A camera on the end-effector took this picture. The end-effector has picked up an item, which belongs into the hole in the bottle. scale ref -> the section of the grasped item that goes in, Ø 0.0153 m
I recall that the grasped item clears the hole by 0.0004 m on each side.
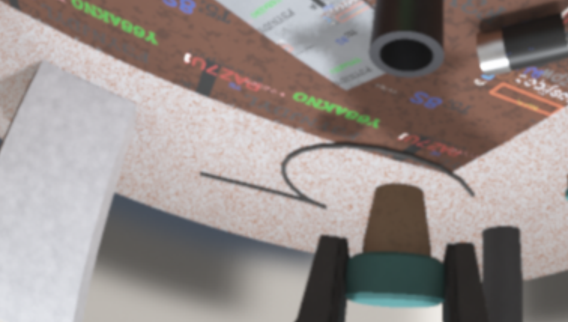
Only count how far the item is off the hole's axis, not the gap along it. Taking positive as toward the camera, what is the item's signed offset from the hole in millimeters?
+2.7 mm
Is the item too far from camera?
No
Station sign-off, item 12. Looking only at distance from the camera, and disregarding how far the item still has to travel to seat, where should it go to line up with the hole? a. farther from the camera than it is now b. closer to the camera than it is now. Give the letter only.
a
